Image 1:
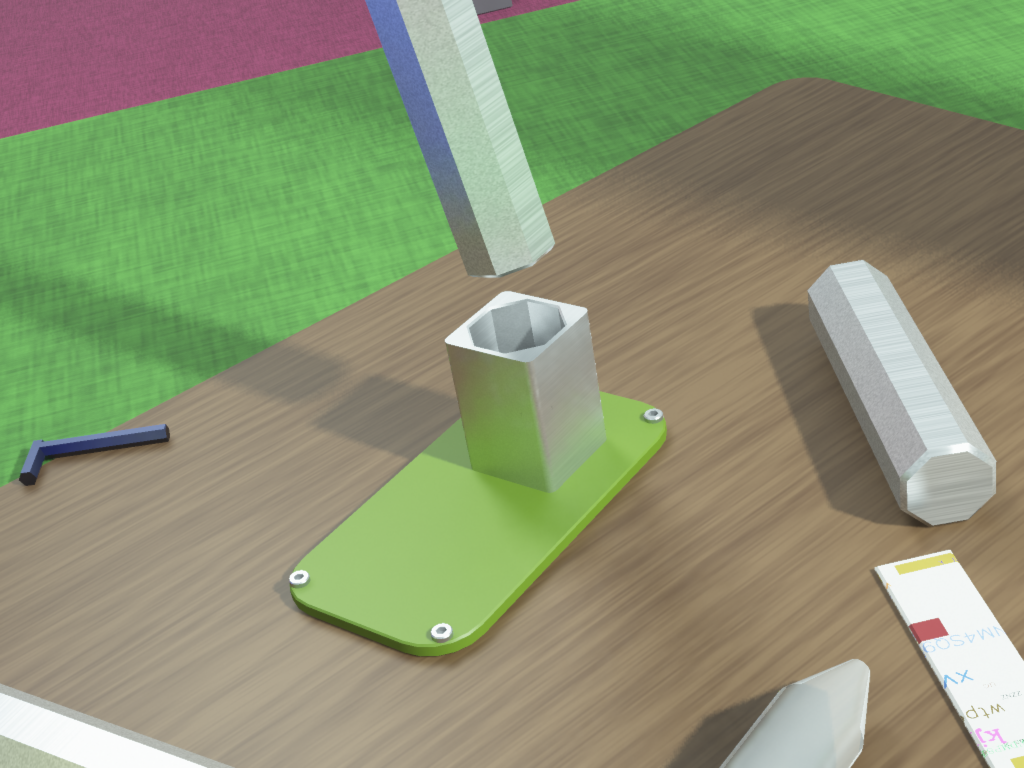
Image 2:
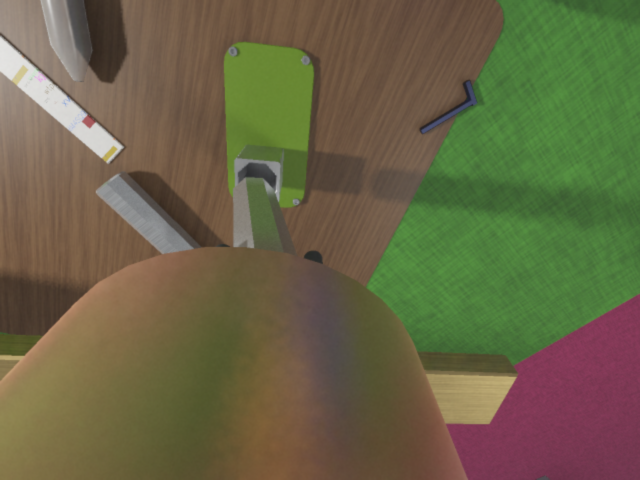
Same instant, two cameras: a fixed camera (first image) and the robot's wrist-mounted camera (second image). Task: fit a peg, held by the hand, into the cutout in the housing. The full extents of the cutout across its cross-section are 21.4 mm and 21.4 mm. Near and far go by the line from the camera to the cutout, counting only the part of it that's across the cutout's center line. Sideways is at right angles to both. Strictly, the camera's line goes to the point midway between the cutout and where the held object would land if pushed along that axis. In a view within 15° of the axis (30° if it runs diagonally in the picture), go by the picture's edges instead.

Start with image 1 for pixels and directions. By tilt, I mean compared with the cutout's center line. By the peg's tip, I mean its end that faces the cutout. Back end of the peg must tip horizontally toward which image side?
Right
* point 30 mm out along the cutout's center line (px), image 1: (495, 210)

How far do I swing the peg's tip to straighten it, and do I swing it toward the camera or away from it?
6°, away from the camera

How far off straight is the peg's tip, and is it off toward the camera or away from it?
6°, toward the camera
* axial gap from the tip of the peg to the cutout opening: 16.7 mm
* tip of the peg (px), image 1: (510, 257)
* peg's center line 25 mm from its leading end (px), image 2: (256, 214)

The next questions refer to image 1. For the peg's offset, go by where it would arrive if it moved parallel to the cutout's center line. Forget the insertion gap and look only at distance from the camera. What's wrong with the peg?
Too far from the camera.

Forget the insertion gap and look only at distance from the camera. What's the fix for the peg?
Move it toward the camera.
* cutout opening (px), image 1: (516, 325)
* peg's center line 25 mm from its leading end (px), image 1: (474, 157)
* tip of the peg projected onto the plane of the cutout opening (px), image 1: (521, 320)
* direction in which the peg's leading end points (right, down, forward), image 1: [0.31, 0.84, 0.44]
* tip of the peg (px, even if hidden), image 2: (253, 196)
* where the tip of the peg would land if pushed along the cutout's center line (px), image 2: (257, 186)
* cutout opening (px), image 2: (257, 182)
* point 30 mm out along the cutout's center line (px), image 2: (249, 201)
